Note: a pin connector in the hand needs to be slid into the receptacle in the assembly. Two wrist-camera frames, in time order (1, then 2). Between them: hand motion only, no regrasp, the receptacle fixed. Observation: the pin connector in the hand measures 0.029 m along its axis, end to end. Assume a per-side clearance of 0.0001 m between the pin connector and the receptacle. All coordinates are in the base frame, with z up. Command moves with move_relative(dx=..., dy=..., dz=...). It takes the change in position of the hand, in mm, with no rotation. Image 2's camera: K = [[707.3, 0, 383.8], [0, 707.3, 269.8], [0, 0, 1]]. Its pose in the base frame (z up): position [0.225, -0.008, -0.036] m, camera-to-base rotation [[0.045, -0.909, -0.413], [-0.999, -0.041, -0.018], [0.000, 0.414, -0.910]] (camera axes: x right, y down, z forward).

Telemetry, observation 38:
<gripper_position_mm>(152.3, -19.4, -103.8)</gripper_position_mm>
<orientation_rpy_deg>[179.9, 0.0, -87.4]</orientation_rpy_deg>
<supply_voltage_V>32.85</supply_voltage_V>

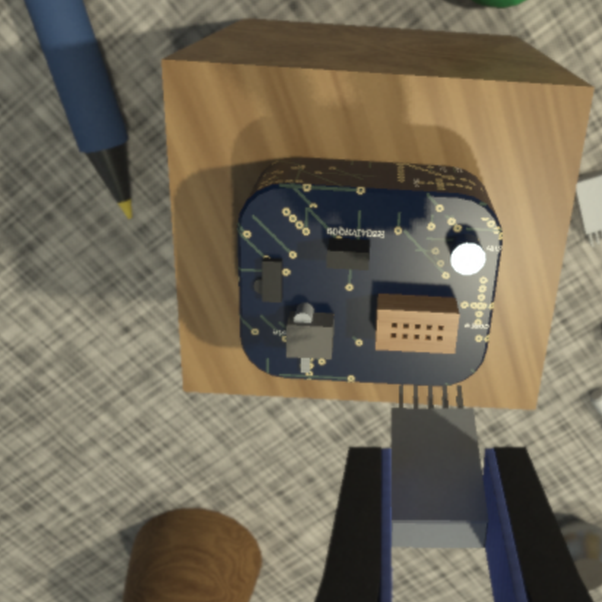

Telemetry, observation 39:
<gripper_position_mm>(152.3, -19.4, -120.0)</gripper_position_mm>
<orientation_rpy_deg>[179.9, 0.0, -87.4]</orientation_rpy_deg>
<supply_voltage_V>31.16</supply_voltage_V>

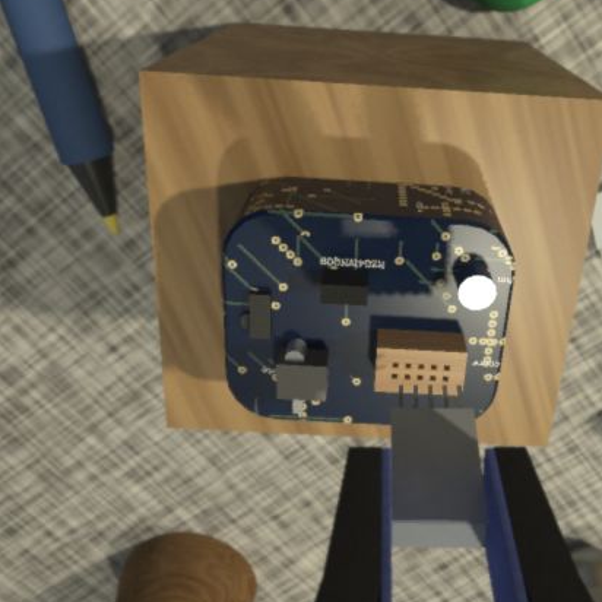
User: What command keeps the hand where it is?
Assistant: move_relative(dx=0.0, dy=0.0, dz=0.0)
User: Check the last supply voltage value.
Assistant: 31.16 V
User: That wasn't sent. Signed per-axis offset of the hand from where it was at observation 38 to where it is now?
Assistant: (0.0, 0.0, -16.2)
